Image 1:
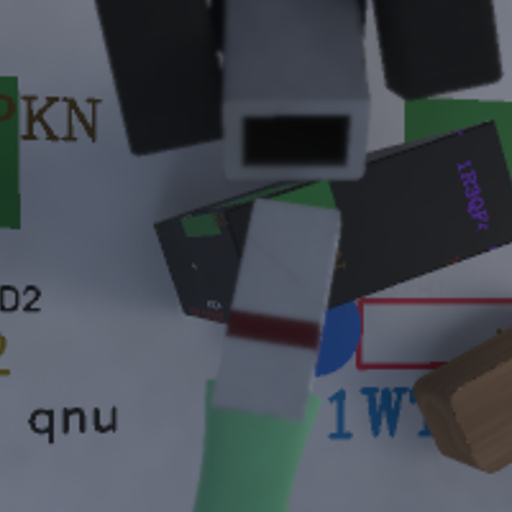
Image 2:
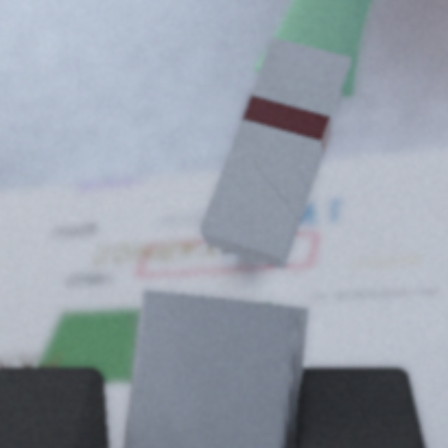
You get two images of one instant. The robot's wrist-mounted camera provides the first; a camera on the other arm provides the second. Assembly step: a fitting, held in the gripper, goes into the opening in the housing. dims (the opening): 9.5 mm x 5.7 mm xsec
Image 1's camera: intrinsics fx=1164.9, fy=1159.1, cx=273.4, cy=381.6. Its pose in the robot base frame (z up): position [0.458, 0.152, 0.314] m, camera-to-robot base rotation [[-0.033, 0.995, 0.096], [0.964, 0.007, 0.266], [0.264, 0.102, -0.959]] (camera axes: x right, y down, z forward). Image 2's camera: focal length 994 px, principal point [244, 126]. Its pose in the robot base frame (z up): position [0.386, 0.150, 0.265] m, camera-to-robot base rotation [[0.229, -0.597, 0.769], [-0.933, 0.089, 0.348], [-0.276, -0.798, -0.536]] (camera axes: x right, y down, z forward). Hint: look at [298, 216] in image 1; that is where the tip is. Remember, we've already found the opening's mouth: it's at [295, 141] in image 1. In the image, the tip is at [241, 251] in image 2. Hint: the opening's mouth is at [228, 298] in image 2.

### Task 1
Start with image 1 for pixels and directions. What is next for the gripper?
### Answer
Tilt the fitting's back end 12 deg right and 13 deg towards the camera, pivoting on its tip. Move the fitting 5.6 mm towards the camera. Then push it straight in.
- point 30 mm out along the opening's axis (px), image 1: [308, 393]
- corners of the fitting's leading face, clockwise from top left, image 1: [257, 198], [339, 210], [337, 233], [258, 221]
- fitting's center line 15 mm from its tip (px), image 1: [270, 354]
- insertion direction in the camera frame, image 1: [-0.02, -0.80, 0.60]
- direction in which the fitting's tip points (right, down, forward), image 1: [0.17, -0.90, 0.39]
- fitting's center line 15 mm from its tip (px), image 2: [291, 114]
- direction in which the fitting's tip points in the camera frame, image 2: [-0.33, 0.88, -0.35]
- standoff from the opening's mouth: 4.5 mm
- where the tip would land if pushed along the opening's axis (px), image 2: [236, 299]
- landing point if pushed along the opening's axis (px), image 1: [296, 184]

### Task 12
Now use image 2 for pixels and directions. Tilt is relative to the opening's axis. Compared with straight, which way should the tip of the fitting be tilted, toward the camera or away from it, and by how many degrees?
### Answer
Away from the camera, 12°

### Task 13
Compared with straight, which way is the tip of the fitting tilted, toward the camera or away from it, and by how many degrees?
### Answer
Toward the camera, 12°

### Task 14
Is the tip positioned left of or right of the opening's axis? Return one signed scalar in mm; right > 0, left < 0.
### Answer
0.7

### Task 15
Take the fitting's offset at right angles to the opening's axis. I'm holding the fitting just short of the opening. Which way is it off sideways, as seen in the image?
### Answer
Right.
